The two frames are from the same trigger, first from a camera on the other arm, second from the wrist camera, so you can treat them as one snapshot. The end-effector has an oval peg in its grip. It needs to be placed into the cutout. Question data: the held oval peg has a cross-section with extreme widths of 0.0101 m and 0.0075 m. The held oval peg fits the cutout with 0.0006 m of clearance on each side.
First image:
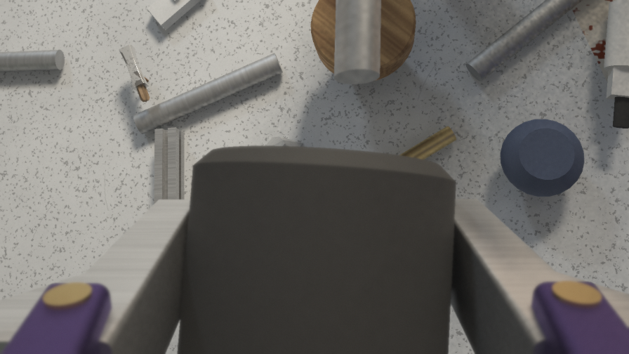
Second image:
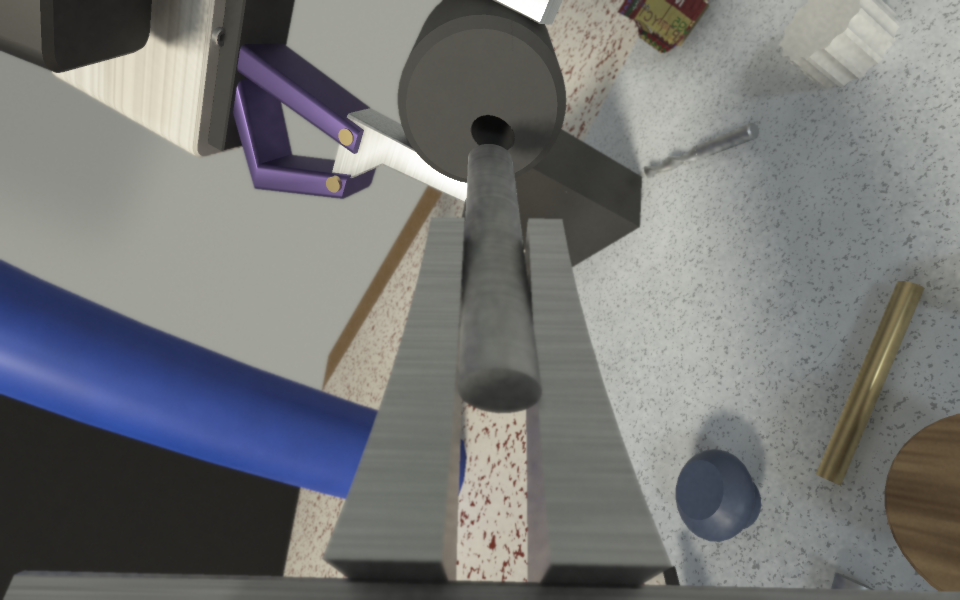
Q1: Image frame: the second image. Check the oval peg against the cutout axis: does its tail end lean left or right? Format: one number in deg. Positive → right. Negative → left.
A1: 1

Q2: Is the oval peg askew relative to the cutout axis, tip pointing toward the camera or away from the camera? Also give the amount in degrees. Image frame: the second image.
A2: 2 degrees away

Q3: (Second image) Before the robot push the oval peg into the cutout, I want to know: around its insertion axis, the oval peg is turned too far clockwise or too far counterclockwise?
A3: Too far counterclockwise

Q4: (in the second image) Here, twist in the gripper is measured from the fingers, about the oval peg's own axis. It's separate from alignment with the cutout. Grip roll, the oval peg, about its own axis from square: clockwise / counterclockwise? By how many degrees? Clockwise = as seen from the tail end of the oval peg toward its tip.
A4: 9 degrees clockwise
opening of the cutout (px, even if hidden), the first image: [349, 165]
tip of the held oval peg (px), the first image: [356, 77]
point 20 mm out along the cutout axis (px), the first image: [356, 50]
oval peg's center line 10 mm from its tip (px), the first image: [357, 20]
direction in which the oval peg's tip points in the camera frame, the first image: [-0.03, 1.00, -0.09]
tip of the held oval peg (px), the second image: [490, 160]
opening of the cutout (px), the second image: [492, 134]
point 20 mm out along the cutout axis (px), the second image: [492, 169]
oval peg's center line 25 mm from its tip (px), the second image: [492, 211]
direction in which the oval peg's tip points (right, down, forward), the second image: [0.00, -0.59, 0.81]
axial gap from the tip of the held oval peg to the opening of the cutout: 15.2 mm
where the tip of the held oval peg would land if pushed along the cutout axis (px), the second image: [490, 134]
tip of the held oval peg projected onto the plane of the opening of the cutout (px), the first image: [351, 165]
